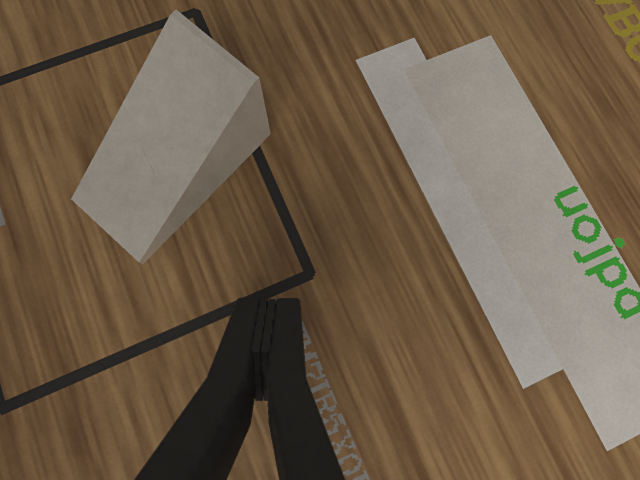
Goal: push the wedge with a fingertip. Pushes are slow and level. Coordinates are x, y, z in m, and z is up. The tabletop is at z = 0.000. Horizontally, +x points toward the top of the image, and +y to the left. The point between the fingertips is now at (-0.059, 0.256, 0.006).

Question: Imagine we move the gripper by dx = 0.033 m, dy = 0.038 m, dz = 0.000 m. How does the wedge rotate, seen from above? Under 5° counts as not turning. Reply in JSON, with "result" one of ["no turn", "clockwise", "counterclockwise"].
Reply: {"result": "clockwise"}

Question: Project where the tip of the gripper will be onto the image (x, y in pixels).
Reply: (139, 205)

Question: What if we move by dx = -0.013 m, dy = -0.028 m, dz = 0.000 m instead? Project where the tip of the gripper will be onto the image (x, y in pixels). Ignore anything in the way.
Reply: (373, 371)
